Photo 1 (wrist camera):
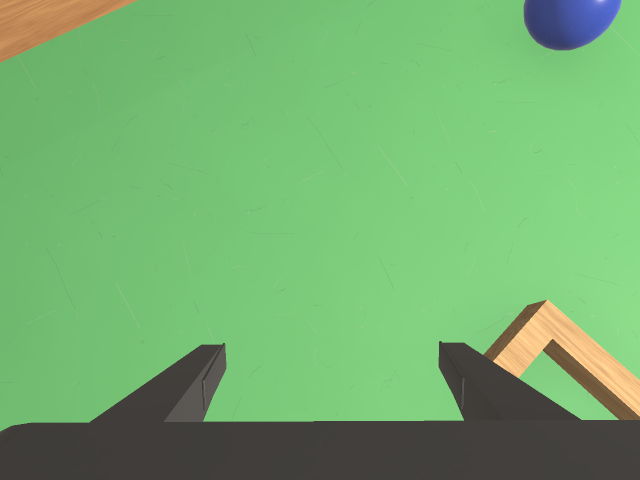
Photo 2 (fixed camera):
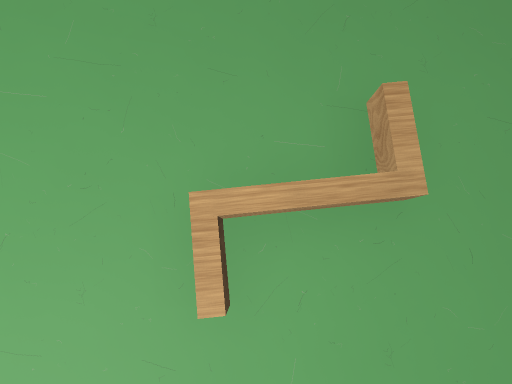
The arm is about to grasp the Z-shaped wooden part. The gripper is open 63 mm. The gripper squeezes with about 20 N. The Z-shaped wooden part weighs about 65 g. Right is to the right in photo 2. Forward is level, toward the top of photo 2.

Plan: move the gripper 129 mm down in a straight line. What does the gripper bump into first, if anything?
Nothing
